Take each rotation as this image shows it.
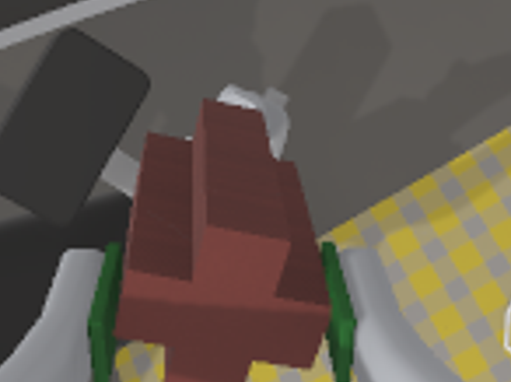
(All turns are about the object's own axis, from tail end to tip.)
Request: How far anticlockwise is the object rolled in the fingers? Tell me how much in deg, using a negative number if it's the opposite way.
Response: -14

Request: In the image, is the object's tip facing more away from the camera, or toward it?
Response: away
